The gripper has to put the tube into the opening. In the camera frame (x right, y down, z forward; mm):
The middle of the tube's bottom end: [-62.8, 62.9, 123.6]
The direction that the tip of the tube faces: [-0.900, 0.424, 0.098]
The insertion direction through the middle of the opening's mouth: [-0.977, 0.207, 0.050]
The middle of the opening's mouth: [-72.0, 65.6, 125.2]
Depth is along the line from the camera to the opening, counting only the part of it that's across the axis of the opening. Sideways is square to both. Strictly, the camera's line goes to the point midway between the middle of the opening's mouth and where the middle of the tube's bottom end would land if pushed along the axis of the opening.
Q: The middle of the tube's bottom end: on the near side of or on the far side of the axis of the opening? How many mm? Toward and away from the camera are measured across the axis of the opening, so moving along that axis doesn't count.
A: 1.3 mm to the near side

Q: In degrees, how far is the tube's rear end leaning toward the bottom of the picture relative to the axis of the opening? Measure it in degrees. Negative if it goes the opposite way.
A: -11

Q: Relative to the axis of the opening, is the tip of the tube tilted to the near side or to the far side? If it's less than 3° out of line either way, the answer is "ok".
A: Far side
